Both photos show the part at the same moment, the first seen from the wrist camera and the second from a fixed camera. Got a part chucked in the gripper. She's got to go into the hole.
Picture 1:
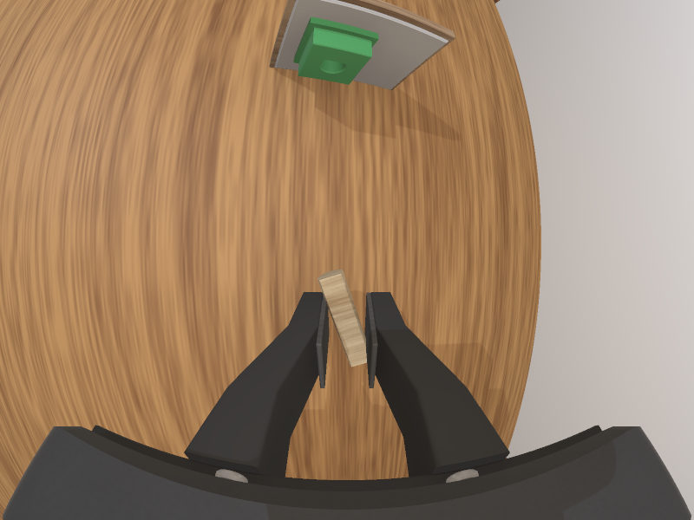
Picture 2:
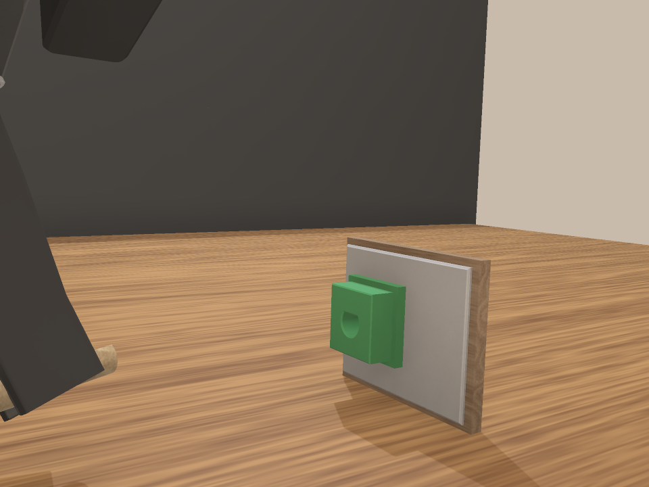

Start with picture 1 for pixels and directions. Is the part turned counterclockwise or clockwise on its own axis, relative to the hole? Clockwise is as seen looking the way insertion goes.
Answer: Counterclockwise

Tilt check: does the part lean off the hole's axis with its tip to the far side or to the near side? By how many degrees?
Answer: Near side, 10°

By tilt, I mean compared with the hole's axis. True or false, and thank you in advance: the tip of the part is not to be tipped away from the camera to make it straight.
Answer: False

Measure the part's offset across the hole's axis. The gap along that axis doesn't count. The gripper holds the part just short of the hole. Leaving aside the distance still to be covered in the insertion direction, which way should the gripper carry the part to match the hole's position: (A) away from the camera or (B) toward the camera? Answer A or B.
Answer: B

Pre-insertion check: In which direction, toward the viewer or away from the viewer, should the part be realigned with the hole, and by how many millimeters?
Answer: Toward the viewer, 1 mm
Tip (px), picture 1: (330, 274)
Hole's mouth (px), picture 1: (333, 66)
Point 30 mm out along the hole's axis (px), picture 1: (331, 133)
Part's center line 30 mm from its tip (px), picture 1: (356, 348)
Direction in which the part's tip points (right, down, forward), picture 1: [-0.30, -0.93, -0.23]
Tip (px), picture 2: (106, 356)
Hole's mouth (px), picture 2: (349, 322)
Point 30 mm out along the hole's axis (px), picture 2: (268, 332)
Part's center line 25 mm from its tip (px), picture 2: (16, 385)
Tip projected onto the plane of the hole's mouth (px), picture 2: (349, 325)
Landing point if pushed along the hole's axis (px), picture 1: (332, 67)

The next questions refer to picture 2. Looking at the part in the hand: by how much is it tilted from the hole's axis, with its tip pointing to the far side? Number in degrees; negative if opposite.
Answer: 19

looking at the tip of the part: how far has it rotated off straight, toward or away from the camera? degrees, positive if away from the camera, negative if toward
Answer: +19°
